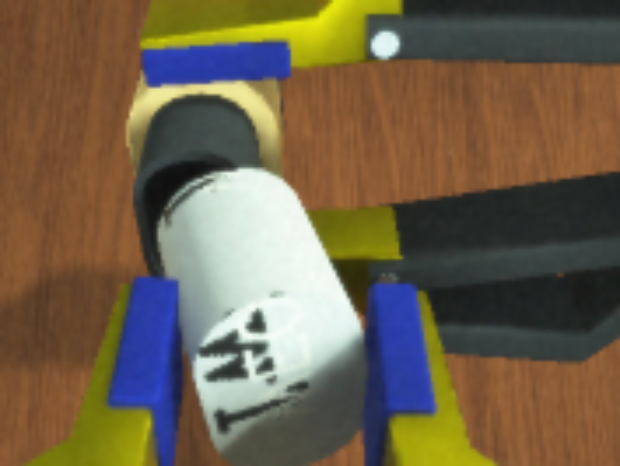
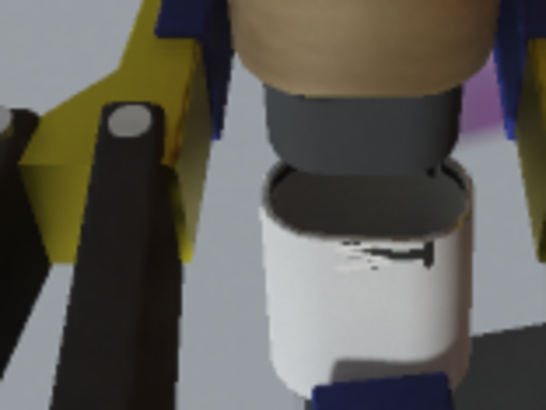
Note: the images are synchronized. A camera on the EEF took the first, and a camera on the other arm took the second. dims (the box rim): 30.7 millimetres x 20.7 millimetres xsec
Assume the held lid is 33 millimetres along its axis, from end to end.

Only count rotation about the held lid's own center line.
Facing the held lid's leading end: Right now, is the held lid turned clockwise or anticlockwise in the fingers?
Clockwise
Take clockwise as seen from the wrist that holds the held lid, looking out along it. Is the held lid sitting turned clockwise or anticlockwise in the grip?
Anticlockwise
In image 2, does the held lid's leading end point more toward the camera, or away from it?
Toward
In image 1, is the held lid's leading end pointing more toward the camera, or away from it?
Away
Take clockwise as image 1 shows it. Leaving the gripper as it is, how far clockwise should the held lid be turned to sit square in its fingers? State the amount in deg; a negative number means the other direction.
10.4
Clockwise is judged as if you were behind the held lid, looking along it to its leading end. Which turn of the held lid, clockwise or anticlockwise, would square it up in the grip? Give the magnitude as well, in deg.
10.4° clockwise
